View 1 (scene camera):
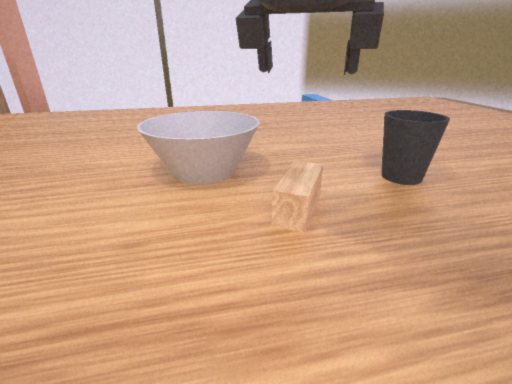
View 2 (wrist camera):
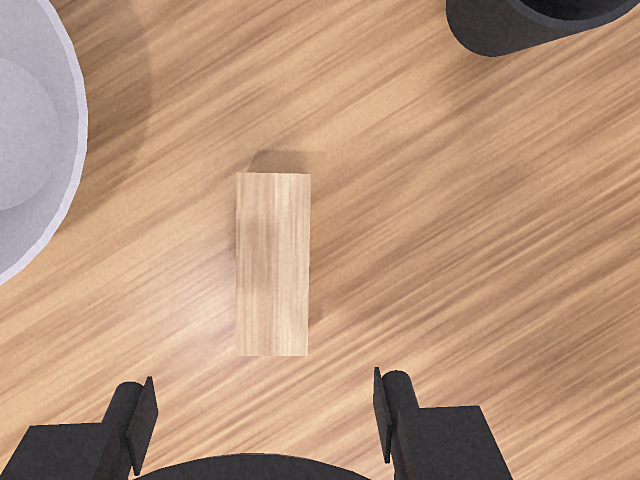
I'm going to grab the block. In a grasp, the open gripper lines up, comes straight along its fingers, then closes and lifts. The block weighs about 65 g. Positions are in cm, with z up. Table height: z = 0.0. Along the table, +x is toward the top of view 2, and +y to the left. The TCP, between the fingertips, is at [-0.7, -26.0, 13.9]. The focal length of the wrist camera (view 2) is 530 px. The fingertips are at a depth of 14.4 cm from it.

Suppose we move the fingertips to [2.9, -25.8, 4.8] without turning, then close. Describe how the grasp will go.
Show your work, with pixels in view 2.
Open fingertips: [205, 234] and [340, 230]
Their height above the table: 4.8 cm
Way in: clear.
Between the pads: nothing. They close 0.8 cm short of it.
Answer: The fingers miss it, and close on air.
